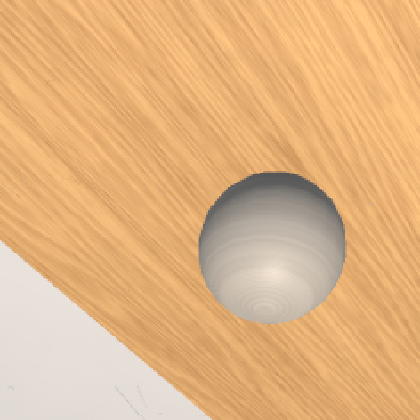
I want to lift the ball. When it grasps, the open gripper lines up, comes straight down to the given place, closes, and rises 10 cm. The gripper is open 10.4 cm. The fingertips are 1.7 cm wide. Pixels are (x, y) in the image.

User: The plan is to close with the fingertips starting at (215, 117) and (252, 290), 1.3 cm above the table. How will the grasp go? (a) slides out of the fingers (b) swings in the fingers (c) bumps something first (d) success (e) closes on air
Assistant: d
